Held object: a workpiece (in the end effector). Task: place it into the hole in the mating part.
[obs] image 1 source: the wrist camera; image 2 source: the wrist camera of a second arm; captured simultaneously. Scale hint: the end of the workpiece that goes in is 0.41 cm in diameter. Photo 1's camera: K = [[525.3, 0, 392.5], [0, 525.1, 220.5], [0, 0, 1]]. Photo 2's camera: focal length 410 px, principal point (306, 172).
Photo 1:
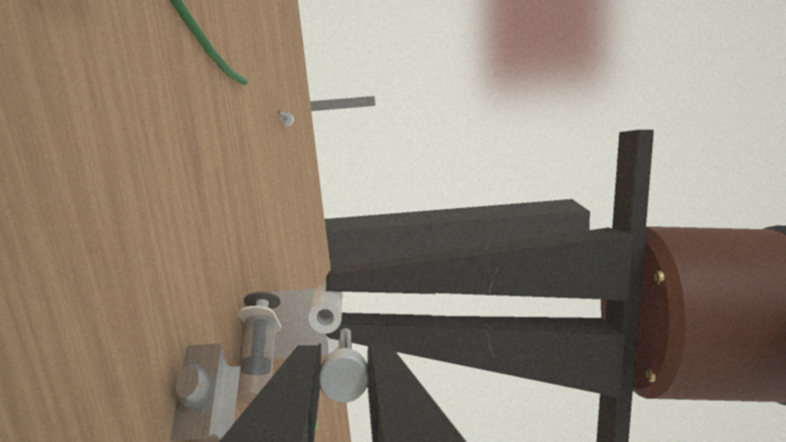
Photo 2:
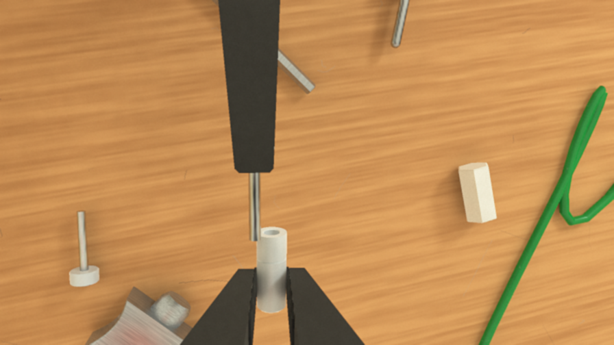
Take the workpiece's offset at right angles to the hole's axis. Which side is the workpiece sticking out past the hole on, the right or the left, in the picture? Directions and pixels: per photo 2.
left
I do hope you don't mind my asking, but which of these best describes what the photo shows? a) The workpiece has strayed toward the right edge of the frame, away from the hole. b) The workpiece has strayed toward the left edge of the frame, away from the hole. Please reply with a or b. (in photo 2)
b
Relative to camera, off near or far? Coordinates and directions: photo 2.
Near
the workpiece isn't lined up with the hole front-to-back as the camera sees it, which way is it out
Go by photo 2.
forward, toward the camera
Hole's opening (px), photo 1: (325, 317)
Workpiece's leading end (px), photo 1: (345, 334)
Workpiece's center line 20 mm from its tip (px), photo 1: (344, 355)
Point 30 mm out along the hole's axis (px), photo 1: (319, 349)
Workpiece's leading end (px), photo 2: (255, 239)
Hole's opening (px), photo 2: (271, 232)
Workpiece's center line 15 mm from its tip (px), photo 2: (254, 197)
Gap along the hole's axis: 0.2 mm
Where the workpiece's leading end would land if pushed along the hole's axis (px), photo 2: (255, 239)
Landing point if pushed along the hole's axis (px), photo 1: (345, 334)
